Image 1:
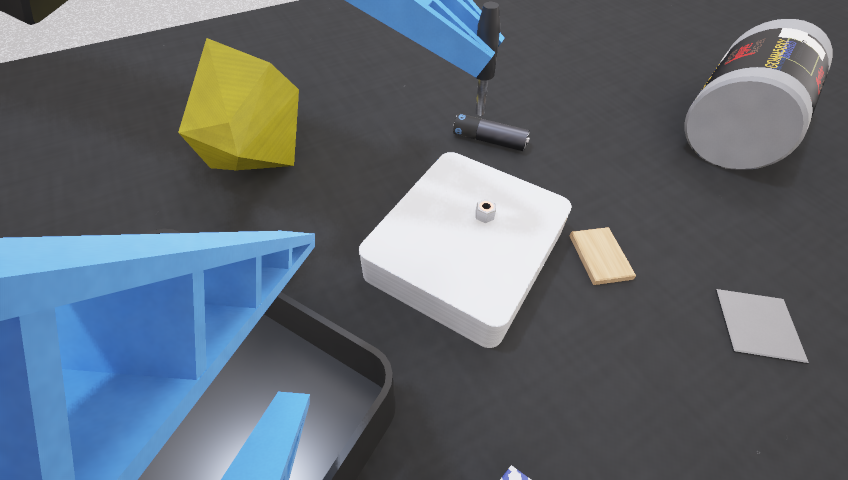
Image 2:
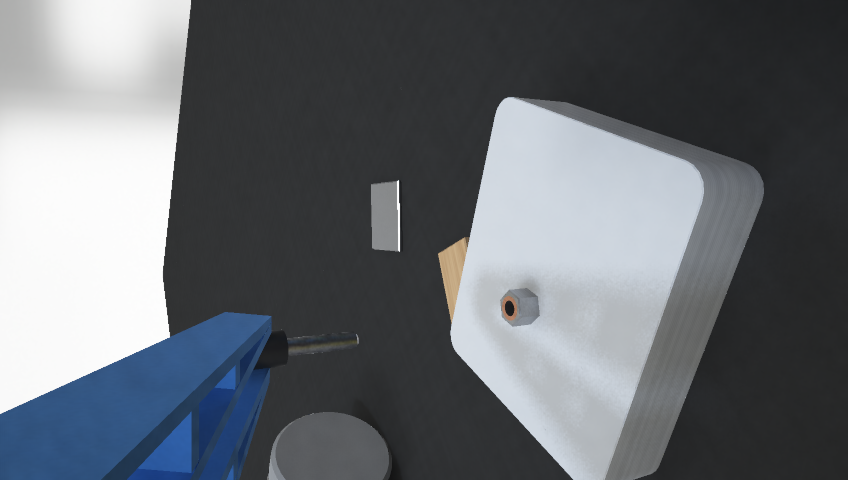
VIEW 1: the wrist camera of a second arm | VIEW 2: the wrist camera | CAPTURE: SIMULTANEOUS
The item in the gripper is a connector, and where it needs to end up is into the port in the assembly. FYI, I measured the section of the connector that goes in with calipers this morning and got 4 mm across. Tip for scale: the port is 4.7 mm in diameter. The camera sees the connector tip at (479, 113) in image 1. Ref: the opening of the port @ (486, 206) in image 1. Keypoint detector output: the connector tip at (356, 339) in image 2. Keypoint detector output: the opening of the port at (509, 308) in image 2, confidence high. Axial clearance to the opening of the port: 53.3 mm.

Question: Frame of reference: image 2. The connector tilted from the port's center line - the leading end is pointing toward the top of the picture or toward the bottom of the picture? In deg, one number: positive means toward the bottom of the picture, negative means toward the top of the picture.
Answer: 1

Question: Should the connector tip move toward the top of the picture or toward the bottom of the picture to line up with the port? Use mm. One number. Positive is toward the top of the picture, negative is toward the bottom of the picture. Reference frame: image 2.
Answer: 3.4

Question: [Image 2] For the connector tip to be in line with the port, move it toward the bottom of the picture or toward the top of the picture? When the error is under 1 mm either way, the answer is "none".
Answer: Up

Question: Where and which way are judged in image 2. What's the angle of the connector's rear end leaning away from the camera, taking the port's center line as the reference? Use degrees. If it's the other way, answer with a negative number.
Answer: -2

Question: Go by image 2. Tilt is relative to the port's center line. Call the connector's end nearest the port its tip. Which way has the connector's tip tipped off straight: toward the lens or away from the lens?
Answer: Away from the lens, by 2°.

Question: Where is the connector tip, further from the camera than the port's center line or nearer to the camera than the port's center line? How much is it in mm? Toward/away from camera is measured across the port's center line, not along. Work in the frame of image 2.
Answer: Nearer, 9.6 mm

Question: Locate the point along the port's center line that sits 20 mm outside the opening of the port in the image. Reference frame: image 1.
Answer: (492, 177)

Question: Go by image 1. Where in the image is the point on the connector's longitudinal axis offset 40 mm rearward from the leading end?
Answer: (489, 16)

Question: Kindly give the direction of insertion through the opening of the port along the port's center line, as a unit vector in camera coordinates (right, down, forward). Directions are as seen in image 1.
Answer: [-0.02, 0.62, 0.79]

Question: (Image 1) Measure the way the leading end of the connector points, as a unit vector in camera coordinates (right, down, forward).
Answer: [0.02, 0.61, 0.80]

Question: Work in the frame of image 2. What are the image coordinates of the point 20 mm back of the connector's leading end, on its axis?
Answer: (273, 348)

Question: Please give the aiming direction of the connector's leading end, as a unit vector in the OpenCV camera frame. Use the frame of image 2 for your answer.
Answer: [0.86, -0.02, 0.51]

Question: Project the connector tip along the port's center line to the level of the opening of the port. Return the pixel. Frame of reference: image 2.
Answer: (531, 317)

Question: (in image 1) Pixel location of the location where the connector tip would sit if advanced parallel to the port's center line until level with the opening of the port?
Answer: (467, 201)
